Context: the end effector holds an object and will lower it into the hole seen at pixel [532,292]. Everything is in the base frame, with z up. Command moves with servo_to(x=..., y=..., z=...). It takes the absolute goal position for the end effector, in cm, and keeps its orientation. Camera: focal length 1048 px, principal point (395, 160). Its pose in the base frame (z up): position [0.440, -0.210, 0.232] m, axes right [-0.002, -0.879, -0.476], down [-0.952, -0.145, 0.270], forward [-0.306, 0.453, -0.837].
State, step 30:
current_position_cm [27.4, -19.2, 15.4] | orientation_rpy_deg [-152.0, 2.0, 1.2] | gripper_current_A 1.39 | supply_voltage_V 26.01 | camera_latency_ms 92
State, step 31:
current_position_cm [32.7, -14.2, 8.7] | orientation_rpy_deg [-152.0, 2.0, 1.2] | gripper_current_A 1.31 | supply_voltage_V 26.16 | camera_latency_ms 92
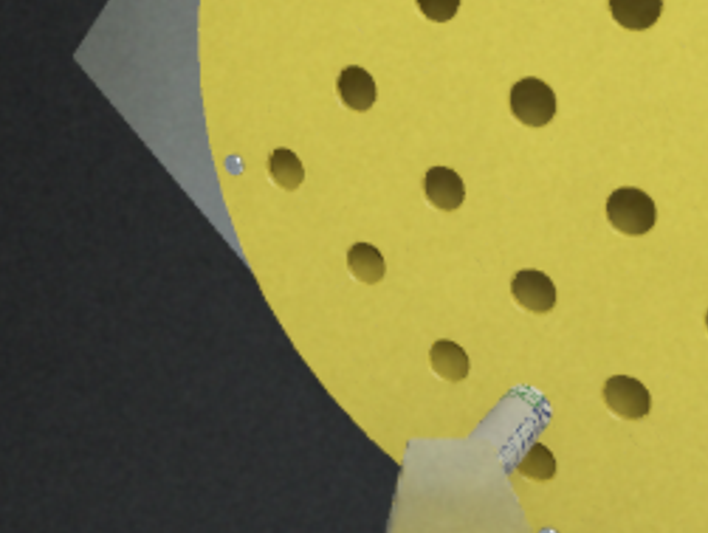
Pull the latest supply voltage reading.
26.16 V

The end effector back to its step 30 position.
servo_to(x=27.4, y=-19.2, z=15.4)

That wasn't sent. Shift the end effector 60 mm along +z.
servo_to(x=32.7, y=-14.2, z=14.7)
